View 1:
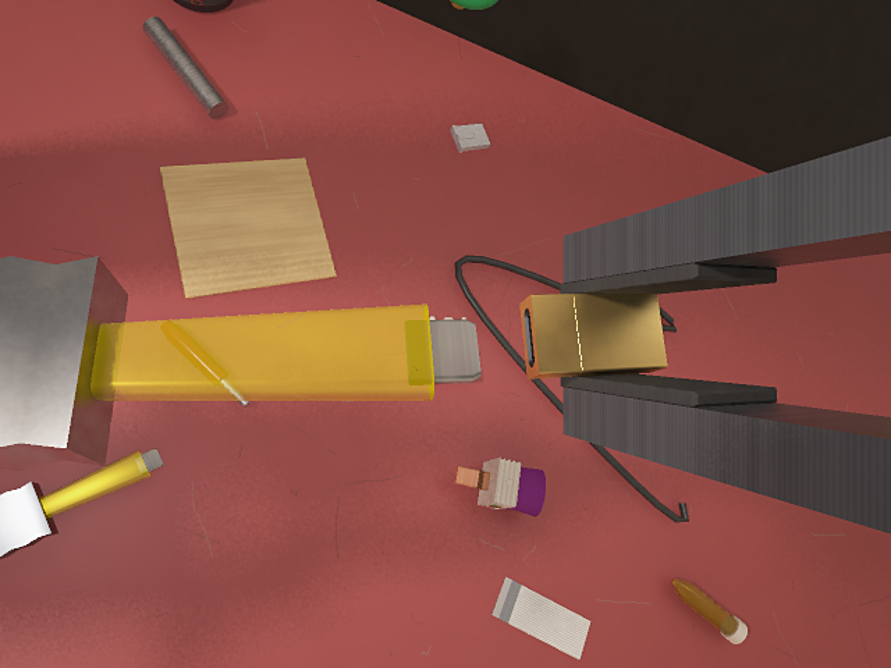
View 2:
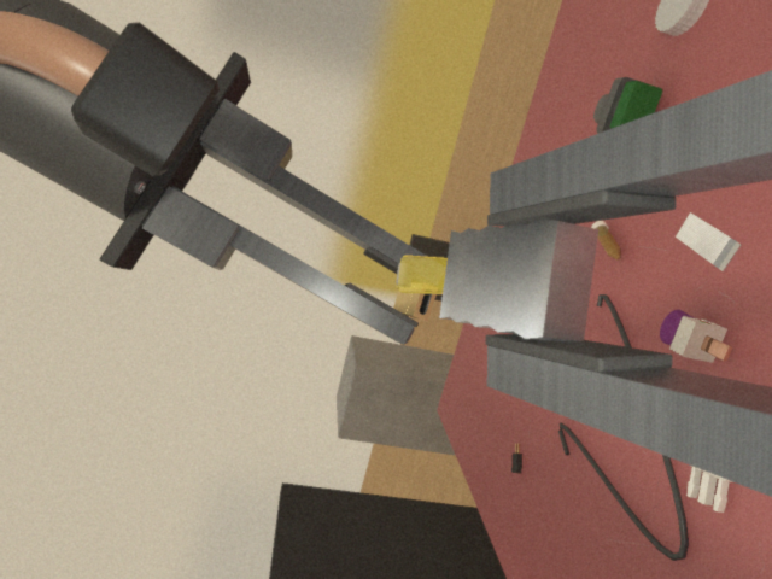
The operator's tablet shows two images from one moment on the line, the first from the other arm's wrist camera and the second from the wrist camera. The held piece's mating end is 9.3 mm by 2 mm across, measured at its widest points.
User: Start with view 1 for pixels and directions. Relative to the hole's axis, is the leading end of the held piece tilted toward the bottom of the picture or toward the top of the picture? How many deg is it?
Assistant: Down, 1°
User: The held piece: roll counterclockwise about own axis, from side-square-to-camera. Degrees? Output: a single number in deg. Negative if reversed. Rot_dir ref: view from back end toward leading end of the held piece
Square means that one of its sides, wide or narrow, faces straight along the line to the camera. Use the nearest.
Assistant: +21
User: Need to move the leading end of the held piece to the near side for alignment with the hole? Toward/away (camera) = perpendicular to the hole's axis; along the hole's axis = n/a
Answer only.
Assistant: No
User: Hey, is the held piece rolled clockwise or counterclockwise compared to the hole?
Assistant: Counterclockwise
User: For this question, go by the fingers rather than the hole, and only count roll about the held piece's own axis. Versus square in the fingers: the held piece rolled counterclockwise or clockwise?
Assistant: Clockwise
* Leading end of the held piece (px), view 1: [477, 350]
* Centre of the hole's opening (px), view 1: [529, 337]
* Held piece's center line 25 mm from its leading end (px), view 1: [290, 355]
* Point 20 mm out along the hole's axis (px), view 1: [417, 341]
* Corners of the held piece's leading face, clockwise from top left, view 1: [475, 321], [481, 375], [478, 379], [472, 326]
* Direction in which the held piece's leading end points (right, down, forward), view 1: [0.98, -0.02, 0.18]
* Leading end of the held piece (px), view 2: [399, 273]
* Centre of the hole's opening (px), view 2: [425, 301]
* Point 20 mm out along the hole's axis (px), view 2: [448, 305]
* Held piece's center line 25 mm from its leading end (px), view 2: [428, 275]
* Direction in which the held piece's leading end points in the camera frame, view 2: [-0.34, -0.05, 0.94]
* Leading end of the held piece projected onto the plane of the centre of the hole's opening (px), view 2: [386, 273]
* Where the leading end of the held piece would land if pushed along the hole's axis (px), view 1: [574, 346]
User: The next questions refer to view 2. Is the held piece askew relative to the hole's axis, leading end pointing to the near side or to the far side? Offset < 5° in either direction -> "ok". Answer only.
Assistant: ok
